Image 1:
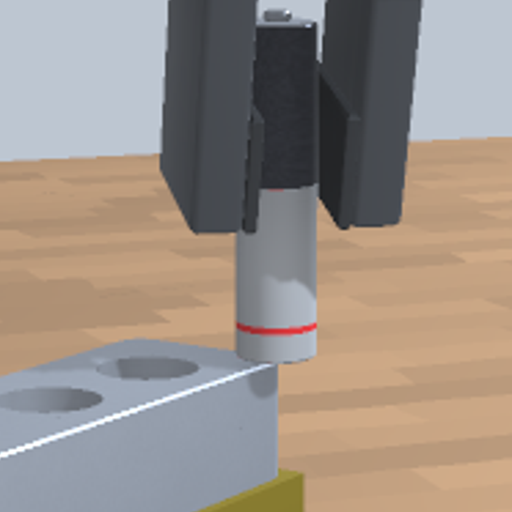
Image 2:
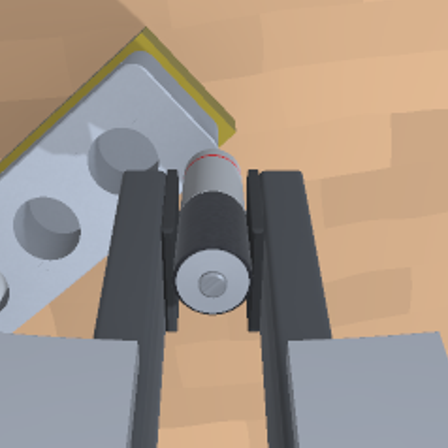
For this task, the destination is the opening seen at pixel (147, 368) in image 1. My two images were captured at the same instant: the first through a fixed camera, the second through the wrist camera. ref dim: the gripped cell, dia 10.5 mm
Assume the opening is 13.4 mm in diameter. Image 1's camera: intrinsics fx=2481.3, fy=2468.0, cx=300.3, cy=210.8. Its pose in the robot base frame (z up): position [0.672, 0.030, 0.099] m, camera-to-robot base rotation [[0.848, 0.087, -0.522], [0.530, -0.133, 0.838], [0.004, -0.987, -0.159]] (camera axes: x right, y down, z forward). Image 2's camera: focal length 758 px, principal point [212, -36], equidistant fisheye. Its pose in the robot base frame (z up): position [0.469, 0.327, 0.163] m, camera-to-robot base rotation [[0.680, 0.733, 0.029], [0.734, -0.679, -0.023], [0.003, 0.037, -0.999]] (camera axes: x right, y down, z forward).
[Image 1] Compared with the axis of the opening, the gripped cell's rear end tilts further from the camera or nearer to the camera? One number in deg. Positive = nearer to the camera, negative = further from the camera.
1

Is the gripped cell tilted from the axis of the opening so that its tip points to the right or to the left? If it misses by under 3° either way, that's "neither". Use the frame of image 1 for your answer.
neither

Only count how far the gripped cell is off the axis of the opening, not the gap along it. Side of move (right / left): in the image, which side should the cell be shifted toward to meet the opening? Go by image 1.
Left

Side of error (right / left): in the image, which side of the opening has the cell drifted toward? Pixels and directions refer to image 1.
Right

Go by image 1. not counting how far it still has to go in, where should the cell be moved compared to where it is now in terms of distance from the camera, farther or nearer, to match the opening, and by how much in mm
nearer, 2 mm

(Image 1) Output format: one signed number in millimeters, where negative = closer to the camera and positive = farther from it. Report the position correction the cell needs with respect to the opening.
-2

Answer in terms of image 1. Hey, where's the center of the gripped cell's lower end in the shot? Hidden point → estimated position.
[276, 355]

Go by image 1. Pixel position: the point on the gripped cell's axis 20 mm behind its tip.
[276, 205]

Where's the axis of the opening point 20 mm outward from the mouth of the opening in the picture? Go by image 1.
[146, 216]

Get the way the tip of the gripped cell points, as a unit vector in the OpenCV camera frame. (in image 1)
[0.00, 0.98, 0.17]

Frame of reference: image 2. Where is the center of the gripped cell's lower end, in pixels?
[212, 175]

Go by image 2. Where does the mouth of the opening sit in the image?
[122, 162]

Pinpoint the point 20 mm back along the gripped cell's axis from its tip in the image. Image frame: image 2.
[212, 214]

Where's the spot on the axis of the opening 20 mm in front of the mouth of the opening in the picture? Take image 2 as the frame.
[109, 198]

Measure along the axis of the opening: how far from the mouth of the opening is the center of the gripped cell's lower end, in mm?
1 mm

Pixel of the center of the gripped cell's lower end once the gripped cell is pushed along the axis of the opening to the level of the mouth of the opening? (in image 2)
[212, 173]

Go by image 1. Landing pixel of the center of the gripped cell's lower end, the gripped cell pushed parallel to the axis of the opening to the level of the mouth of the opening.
[276, 364]
